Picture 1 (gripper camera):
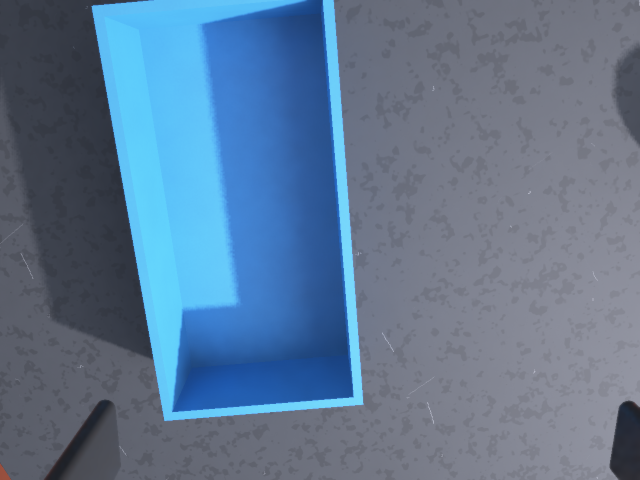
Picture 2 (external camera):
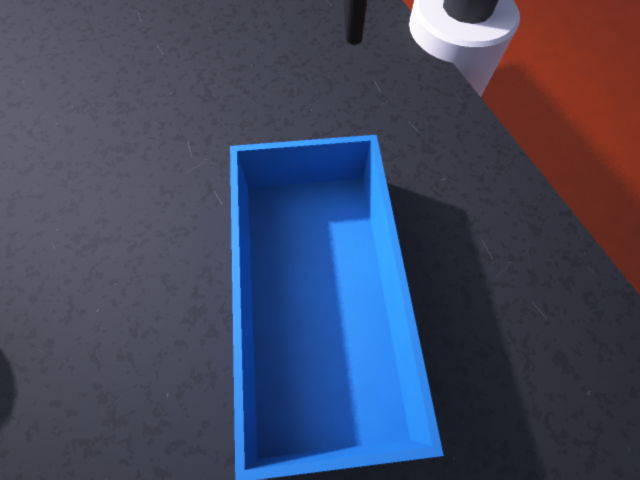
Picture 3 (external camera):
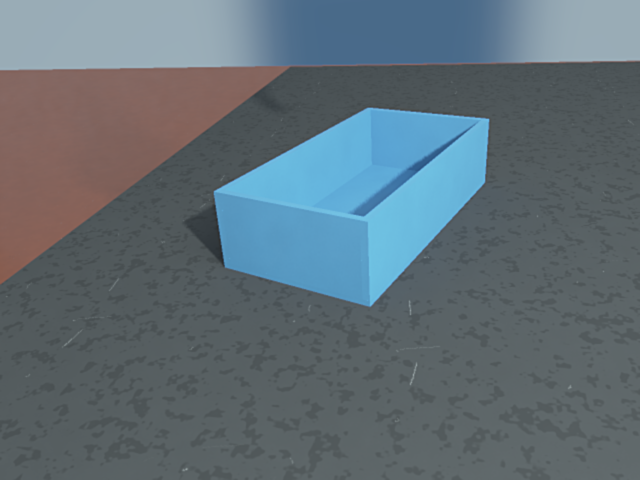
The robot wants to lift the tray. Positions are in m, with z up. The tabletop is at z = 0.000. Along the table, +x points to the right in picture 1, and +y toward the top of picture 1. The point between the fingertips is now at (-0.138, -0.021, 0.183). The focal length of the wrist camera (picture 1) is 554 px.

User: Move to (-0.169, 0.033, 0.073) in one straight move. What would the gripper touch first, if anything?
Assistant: Nothing

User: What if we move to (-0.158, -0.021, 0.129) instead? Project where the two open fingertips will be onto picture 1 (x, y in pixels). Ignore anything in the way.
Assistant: (113, 315) and (433, 316)
